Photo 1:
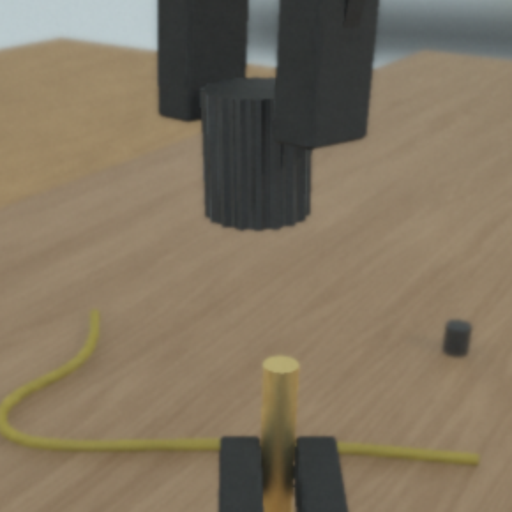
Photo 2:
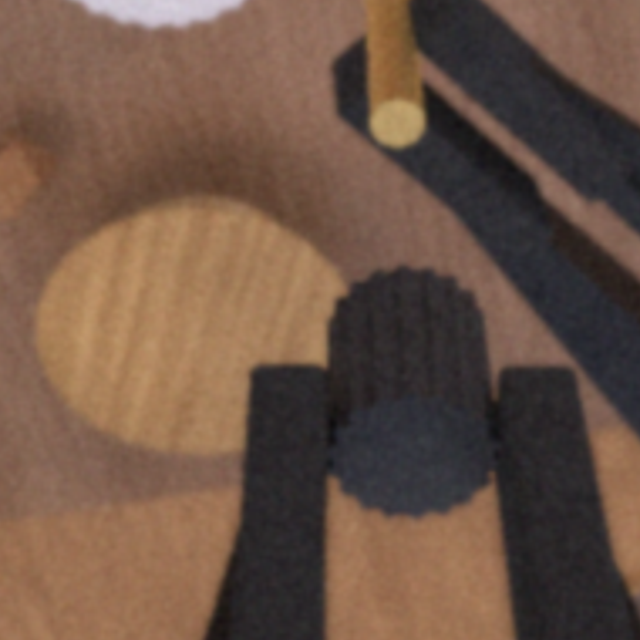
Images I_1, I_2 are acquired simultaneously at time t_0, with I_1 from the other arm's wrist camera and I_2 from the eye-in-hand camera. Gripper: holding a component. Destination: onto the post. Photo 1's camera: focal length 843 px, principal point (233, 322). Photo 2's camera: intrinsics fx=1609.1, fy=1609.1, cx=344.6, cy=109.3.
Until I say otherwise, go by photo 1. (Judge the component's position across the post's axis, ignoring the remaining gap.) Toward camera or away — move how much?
5.2 mm away from the camera.
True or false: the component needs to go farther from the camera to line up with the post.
True
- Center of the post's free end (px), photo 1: (281, 364)
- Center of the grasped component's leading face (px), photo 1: (257, 212)
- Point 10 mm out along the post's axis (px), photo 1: (283, 310)
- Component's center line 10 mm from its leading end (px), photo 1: (257, 147)
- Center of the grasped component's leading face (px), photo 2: (406, 326)
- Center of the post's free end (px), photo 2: (397, 123)
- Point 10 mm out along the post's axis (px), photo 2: (400, 170)
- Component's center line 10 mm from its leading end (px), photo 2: (409, 395)
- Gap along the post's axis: 28.3 mm
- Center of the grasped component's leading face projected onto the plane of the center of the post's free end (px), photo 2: (396, 174)
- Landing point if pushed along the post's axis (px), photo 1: (253, 378)
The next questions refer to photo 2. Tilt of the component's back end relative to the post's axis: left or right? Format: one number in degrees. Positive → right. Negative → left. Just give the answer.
0
